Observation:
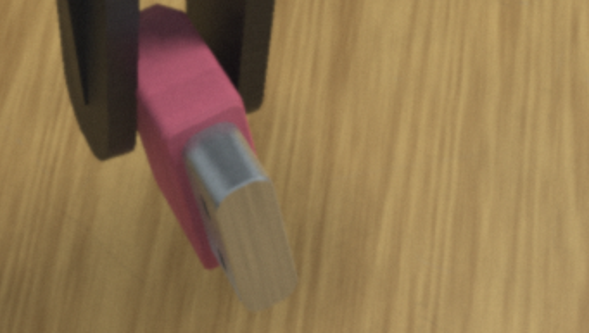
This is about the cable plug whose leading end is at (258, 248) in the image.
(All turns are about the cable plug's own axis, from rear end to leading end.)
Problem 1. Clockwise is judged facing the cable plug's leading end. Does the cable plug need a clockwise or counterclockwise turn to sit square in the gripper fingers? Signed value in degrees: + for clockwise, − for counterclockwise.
12.3
